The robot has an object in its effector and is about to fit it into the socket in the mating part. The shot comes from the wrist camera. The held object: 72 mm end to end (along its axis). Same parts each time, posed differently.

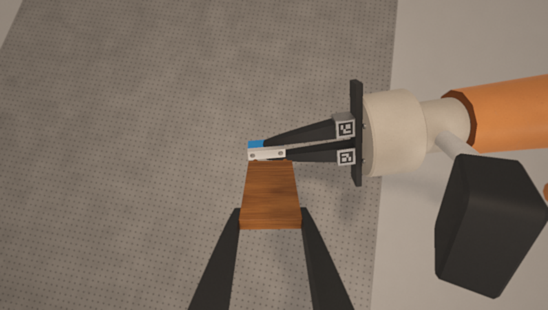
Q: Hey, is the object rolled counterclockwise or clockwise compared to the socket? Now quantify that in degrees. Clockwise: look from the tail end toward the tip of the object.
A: Clockwise, 3 degrees
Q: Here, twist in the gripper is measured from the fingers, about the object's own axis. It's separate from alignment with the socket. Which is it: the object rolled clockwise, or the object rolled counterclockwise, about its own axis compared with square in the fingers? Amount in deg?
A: 0 degrees

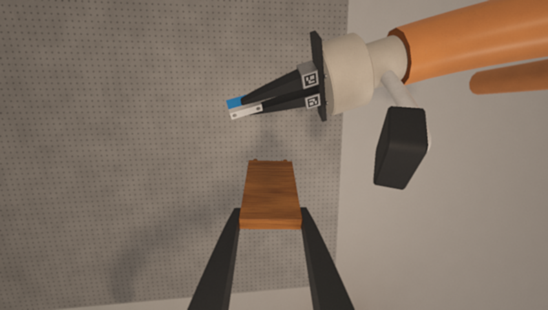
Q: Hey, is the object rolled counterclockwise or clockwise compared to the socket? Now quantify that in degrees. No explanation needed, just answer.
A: Clockwise, 12 degrees
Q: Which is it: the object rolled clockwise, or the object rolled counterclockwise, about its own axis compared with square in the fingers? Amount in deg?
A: Clockwise, 2 degrees
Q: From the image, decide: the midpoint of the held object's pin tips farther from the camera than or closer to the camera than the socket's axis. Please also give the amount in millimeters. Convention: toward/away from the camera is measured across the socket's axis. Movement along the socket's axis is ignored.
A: Farther, 3 mm

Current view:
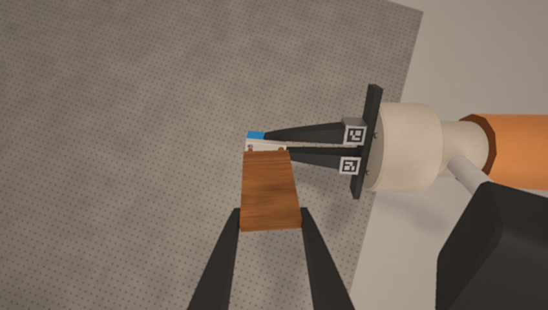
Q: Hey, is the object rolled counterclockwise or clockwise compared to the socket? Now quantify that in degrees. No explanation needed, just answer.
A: Counterclockwise, 6 degrees
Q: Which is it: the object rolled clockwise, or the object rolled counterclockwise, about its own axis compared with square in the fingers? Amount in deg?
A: 0 degrees
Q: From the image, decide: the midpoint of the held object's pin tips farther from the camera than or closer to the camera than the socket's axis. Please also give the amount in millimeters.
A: 0 mm

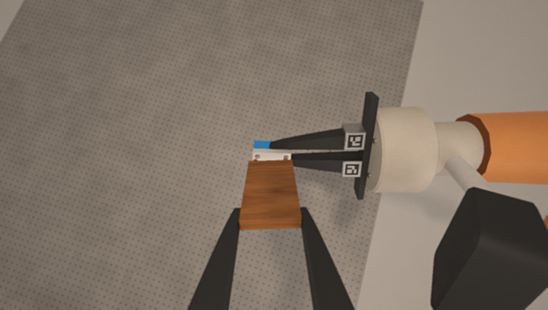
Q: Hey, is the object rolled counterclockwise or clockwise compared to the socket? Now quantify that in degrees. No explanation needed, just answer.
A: Counterclockwise, 4 degrees
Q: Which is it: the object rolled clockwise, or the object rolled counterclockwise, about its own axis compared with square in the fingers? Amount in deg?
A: Counterclockwise, 2 degrees
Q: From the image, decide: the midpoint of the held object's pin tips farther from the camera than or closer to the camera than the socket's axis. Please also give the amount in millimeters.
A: Closer, 2 mm

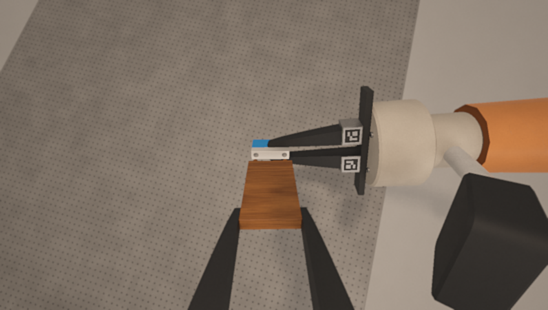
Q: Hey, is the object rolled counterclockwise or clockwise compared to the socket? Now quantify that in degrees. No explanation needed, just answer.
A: 0 degrees
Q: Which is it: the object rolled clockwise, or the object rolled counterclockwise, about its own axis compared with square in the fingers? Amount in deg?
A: 0 degrees
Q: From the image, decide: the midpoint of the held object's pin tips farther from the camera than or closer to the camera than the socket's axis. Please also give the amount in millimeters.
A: 0 mm

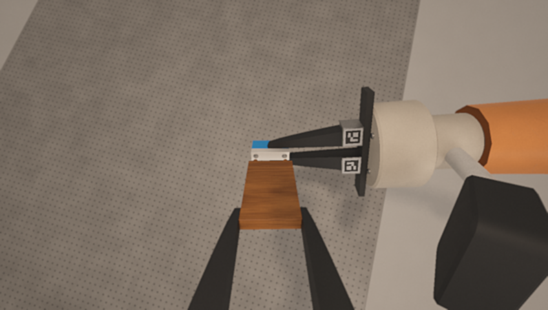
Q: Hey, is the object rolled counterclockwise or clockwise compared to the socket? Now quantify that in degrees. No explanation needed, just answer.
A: 0 degrees
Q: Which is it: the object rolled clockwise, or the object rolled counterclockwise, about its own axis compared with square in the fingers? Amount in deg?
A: 0 degrees
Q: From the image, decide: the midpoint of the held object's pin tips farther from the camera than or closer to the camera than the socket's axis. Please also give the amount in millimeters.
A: 0 mm

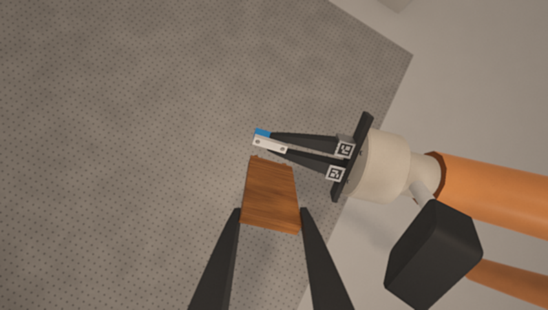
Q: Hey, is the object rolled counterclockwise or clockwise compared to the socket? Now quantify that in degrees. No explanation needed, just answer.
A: 0 degrees
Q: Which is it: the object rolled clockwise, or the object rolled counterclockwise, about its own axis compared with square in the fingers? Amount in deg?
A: Clockwise, 19 degrees
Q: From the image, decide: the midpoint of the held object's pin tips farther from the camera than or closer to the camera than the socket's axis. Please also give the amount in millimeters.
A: 0 mm
